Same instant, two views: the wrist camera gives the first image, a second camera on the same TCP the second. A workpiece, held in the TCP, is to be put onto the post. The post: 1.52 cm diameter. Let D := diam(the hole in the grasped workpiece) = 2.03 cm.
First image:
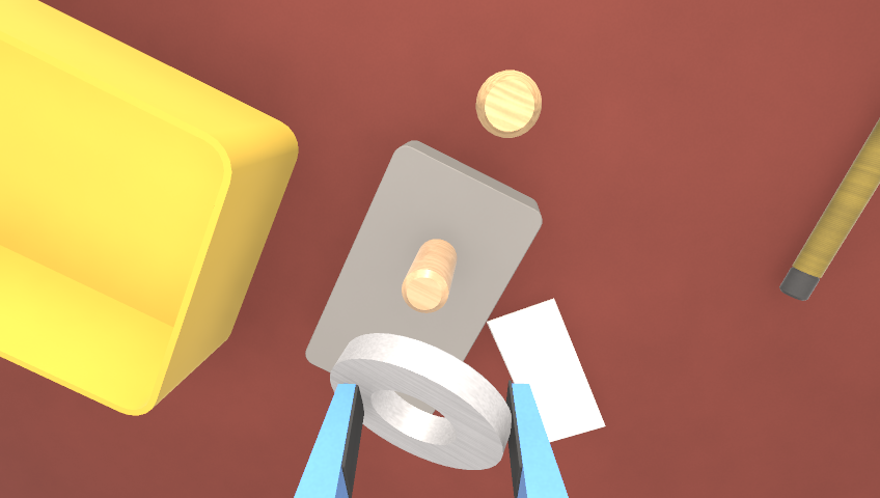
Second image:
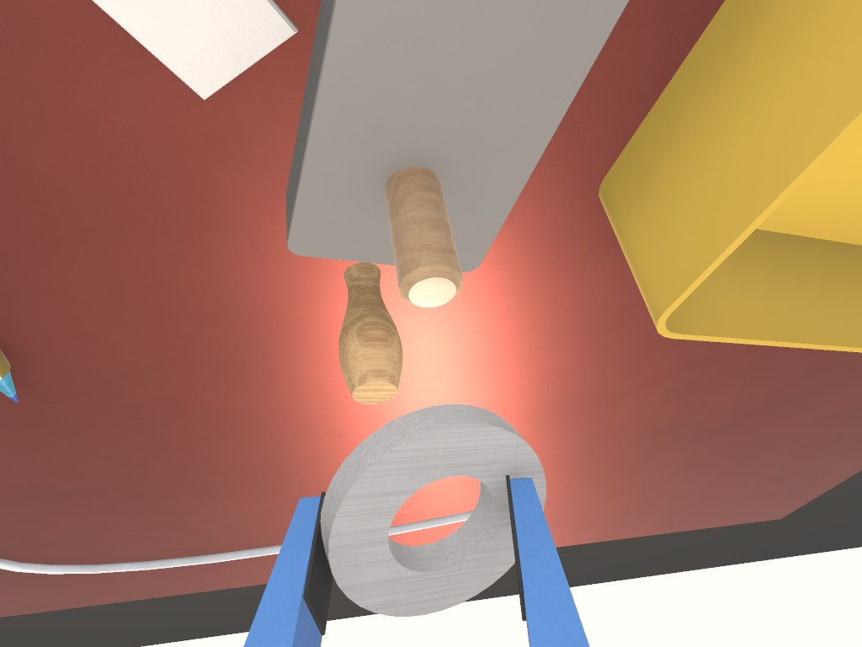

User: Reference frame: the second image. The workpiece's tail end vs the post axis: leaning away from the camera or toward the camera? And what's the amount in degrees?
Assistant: 28.2° toward

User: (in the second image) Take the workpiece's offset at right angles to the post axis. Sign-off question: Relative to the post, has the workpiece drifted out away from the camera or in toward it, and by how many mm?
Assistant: In toward the camera, 2.4 mm

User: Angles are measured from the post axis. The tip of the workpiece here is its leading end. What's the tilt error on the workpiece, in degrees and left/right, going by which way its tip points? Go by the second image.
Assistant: 16.1° left

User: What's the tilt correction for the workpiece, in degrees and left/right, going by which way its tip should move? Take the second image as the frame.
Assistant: 16.1° right
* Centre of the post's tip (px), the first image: (424, 293)
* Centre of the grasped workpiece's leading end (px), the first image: (425, 391)
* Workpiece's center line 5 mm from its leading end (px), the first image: (416, 411)
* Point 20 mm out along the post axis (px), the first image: (413, 321)
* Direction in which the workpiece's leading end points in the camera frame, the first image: [0.39, -0.66, 0.64]
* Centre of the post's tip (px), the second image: (432, 293)
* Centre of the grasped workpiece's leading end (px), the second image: (430, 500)
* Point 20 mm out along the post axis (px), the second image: (446, 366)
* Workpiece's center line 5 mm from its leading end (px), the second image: (440, 518)
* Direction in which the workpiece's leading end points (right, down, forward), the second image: [-0.36, -0.38, 0.85]
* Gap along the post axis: 49.1 mm
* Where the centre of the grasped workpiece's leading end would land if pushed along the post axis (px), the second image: (399, 292)
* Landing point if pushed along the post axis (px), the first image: (447, 302)
